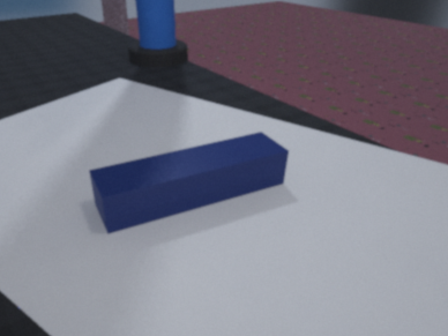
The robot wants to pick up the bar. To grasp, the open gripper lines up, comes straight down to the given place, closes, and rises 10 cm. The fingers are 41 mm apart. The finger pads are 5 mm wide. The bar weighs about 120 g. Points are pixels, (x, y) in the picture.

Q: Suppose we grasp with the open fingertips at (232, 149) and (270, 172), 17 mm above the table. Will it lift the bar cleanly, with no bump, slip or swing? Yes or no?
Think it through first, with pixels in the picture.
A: Way in: clear.
The fingers overlap it by 12 mm from their tips.
Width at the pads: 35 mm
Once gripped, the pads press on it about 10° from head-on.
Weight: about 120 g
Center of mass: (192, 177), 47 mm horizontally from the middle of where it's gripped
The pads can hold that.
Answer: Yes
